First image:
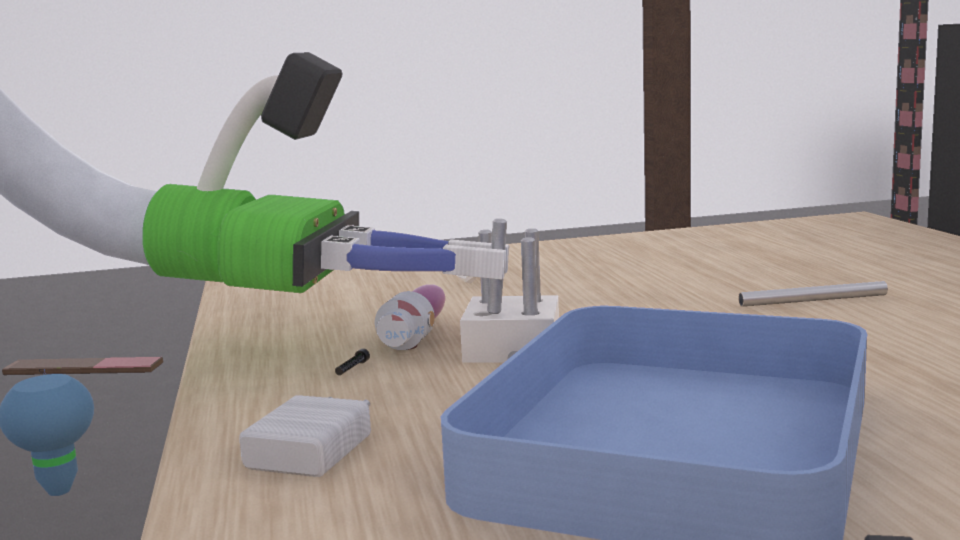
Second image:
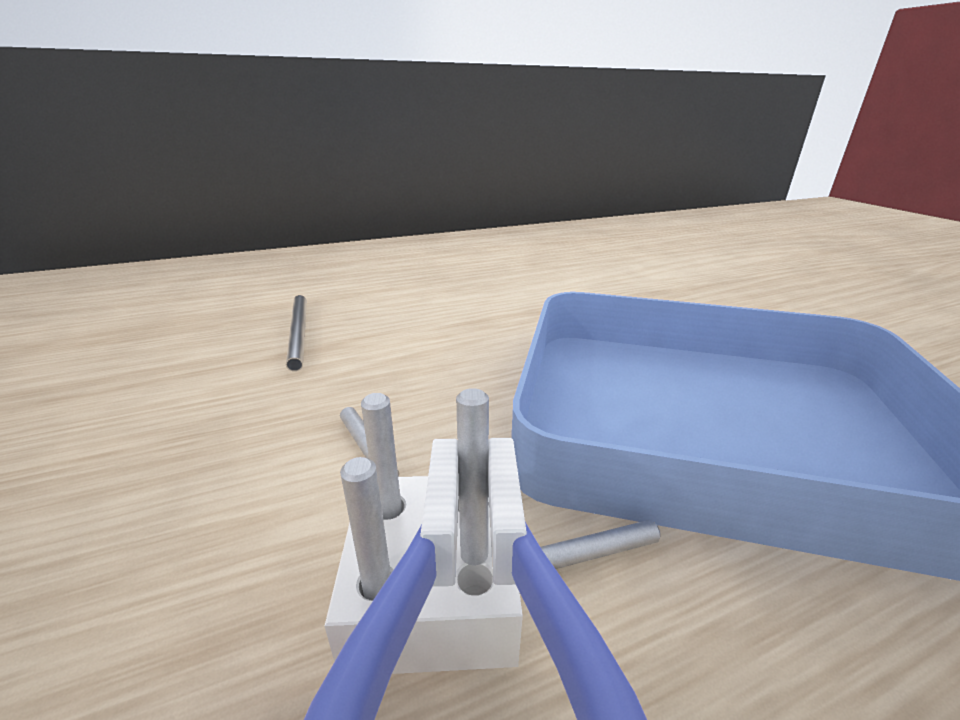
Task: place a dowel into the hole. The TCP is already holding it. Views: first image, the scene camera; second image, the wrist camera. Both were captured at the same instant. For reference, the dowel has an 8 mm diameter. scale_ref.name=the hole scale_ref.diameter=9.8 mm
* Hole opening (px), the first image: (482, 313)
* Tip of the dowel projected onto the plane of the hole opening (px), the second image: (474, 557)
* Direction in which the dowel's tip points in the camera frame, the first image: [-0.06, 0.97, 0.23]
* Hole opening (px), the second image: (474, 577)
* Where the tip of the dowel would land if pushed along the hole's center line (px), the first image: (494, 313)
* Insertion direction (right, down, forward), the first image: [0.05, 0.97, 0.22]
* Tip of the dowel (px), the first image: (493, 312)
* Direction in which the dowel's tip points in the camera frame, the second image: [0.00, 0.92, 0.40]
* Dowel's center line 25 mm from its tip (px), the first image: (496, 269)
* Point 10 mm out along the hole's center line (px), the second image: (475, 553)
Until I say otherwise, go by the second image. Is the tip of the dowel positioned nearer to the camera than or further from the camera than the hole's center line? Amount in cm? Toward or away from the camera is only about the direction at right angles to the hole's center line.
0.6 cm further
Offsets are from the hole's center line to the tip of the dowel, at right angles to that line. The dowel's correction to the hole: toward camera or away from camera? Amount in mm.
Toward camera, 6 mm.
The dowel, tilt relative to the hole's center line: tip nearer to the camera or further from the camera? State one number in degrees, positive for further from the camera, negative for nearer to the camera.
-6
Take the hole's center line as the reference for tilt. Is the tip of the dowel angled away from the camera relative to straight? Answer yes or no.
no
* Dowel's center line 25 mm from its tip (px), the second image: (473, 486)
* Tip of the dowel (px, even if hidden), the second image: (474, 556)
